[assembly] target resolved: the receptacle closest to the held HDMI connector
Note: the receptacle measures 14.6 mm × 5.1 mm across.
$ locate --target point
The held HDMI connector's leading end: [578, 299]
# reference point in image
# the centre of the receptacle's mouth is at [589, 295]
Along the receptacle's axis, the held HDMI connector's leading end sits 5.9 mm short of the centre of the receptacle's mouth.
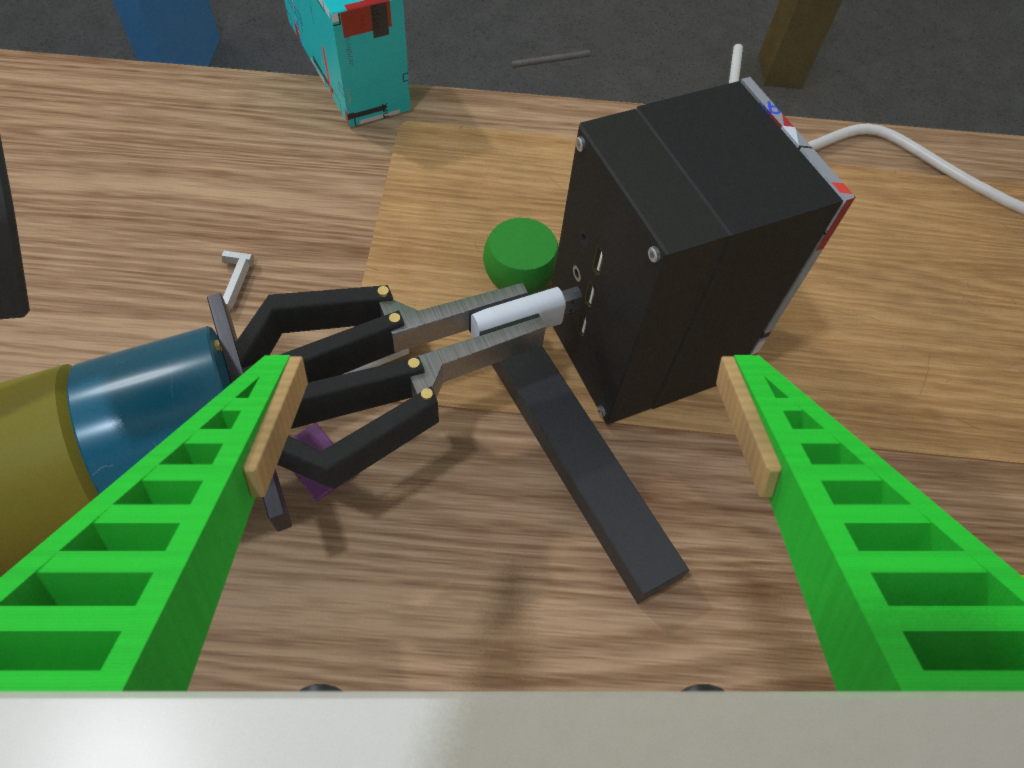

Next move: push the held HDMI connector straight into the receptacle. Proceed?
Yes. It's lined up and straight, so guide it straight in.
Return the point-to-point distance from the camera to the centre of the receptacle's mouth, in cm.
33.2 cm
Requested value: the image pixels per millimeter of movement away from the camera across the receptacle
0.9
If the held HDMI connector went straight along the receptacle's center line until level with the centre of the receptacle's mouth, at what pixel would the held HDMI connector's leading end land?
[589, 295]
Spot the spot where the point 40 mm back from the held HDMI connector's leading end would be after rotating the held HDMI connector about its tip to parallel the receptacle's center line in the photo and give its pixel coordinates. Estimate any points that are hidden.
[494, 326]
